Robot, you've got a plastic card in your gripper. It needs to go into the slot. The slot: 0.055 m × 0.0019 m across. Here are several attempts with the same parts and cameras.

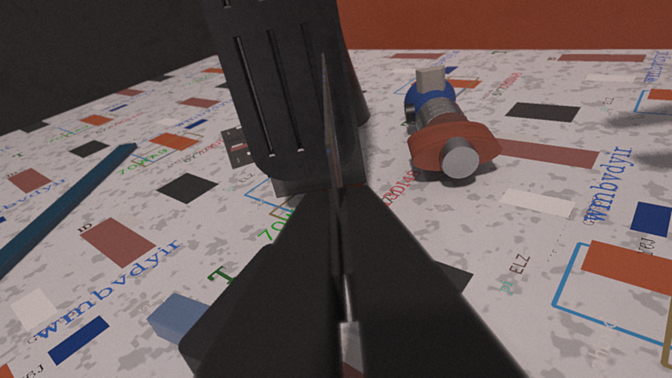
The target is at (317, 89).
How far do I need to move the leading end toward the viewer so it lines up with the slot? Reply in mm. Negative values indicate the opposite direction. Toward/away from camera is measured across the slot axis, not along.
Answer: 9
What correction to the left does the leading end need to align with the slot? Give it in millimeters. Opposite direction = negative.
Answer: 6
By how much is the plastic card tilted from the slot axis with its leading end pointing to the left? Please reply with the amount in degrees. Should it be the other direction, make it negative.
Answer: 0
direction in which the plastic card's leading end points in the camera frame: [-0.04, -0.52, 0.85]

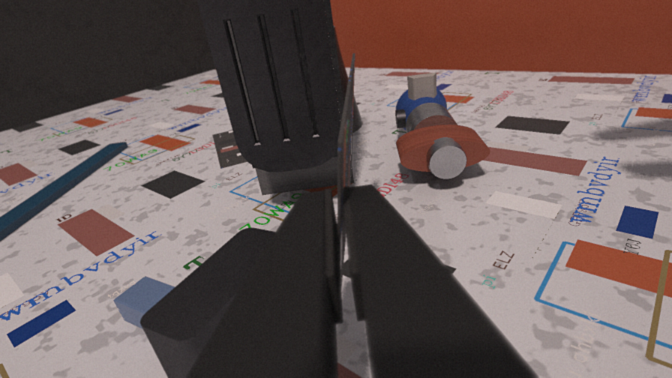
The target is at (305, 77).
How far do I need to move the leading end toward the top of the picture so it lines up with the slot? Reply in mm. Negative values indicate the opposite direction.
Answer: 15
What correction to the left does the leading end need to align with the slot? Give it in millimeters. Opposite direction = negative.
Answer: 20
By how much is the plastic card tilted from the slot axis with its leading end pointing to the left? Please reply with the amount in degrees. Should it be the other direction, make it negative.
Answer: -6
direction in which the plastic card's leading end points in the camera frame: [0.07, -0.52, 0.85]

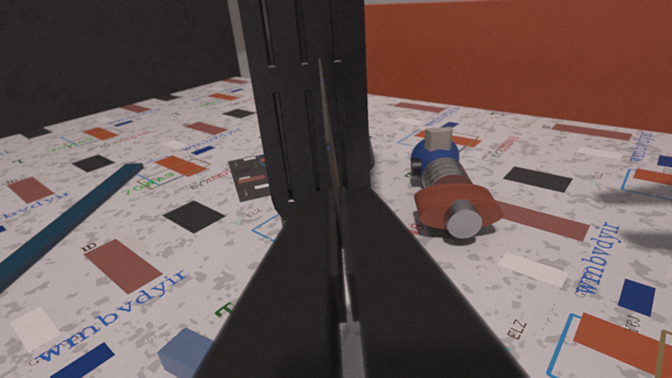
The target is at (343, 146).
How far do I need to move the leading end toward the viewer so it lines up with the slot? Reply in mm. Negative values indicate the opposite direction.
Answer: -16
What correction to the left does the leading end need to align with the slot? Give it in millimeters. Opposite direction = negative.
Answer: -6
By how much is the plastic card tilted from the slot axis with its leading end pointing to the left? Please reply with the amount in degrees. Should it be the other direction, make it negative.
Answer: 2
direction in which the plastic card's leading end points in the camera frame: [-0.06, -0.50, 0.87]

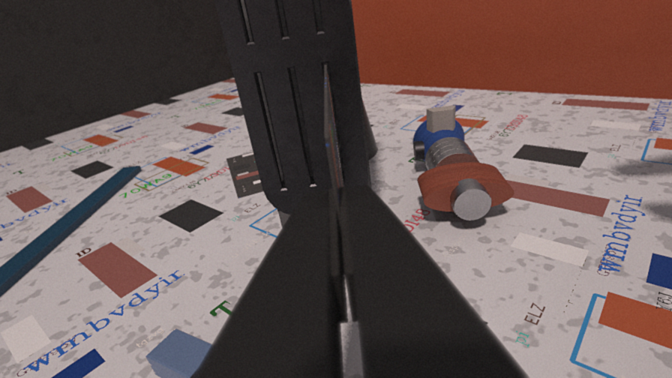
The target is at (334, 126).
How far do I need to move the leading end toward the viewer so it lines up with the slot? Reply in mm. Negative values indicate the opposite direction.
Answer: 0
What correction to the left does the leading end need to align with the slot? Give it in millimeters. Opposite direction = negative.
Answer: 0
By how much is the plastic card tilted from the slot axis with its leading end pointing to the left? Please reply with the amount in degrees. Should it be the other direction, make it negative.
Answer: 0
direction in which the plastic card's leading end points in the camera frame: [-0.03, -0.46, 0.89]

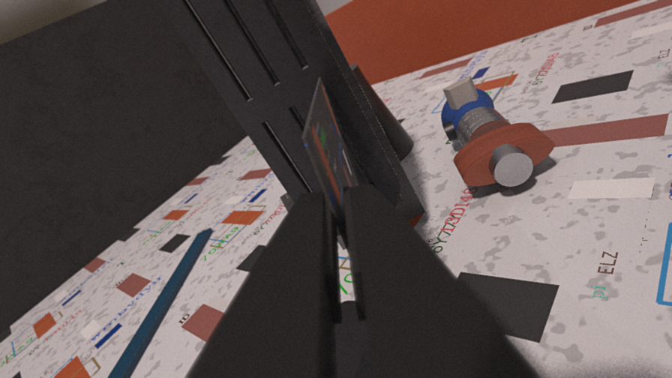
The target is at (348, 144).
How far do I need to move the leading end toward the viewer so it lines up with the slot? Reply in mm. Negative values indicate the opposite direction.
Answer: -6
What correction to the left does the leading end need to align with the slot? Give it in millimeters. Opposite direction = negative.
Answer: -3
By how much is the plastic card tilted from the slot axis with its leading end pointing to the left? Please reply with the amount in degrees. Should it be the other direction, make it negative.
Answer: -1
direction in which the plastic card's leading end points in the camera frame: [0.00, -0.42, 0.91]

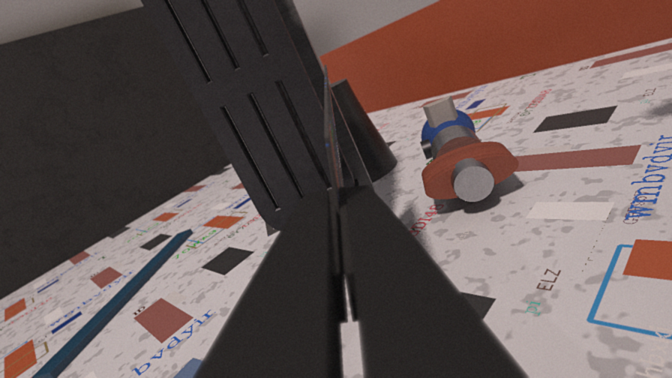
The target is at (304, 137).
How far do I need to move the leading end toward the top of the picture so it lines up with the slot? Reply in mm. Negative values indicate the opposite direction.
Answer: -6
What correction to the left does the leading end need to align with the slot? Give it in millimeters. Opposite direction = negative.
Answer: 14
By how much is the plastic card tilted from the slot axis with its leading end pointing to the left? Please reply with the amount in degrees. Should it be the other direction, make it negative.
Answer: 5
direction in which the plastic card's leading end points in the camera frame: [-0.03, -0.46, 0.89]

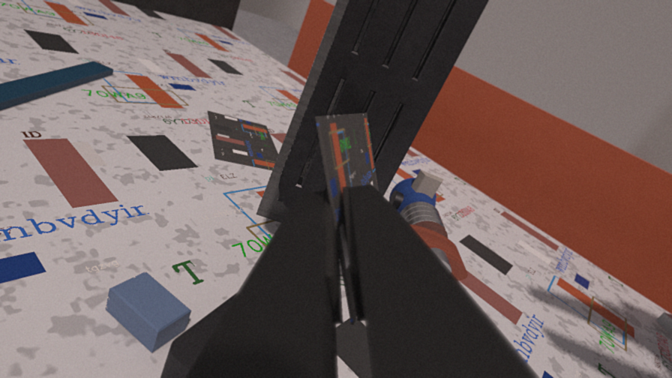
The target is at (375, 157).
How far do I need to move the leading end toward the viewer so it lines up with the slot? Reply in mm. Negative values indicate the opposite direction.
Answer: 3
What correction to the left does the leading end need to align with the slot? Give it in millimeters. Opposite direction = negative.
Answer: -2
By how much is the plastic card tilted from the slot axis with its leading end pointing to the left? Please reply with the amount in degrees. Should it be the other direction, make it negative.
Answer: -8
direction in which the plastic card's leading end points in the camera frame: [0.21, -0.20, 0.96]

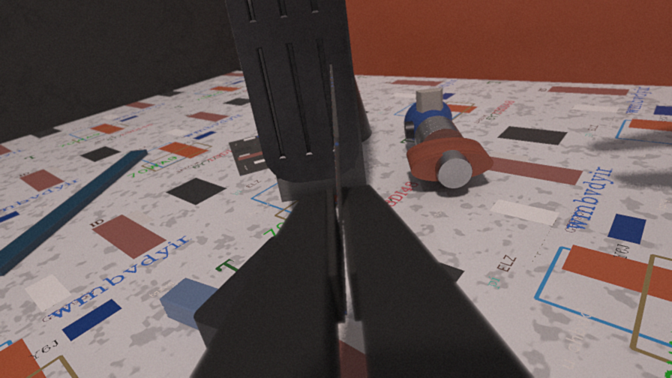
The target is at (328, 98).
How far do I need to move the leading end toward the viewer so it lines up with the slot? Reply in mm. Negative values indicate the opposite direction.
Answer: 6
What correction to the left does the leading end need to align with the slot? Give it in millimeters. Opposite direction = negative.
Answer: 2
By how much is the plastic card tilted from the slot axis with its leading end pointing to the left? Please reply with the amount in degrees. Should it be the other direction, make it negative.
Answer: 0
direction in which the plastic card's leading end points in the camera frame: [-0.03, -0.46, 0.89]
